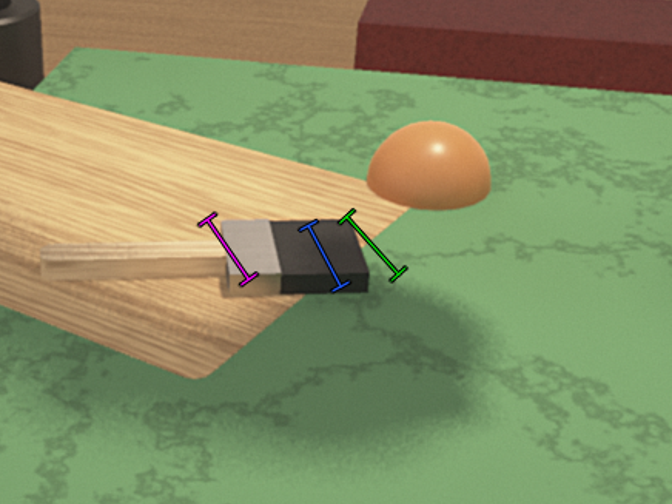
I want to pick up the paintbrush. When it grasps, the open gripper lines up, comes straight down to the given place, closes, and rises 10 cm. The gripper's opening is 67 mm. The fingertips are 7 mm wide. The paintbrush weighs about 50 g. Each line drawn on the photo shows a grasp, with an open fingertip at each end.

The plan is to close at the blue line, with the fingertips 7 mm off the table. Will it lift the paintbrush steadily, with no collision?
Yes
